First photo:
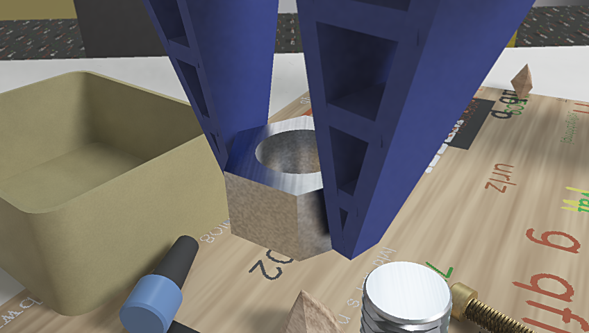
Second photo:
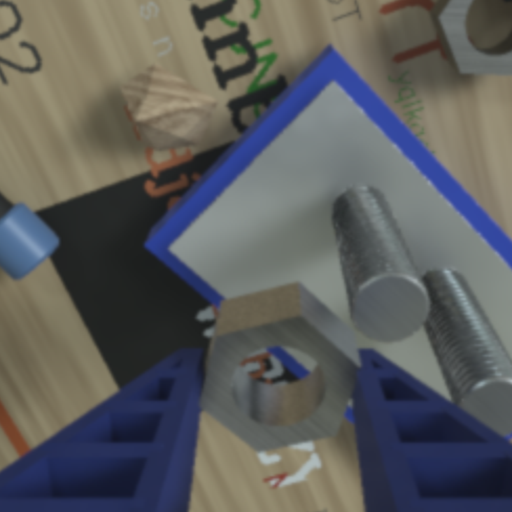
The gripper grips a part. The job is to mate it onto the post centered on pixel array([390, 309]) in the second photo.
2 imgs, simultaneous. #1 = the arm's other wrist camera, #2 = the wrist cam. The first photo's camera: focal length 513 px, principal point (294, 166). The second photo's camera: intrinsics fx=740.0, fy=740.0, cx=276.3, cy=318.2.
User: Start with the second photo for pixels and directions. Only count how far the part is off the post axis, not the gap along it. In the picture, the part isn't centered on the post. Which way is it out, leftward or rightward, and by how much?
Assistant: Leftward, 22.6 mm
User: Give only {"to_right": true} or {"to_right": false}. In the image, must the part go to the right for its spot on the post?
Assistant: {"to_right": true}
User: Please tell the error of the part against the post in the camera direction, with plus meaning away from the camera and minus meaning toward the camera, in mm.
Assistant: +0.8 mm
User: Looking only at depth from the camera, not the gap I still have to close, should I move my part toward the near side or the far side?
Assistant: Toward the near side.
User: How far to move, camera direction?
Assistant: 0.8 mm toward the camera.
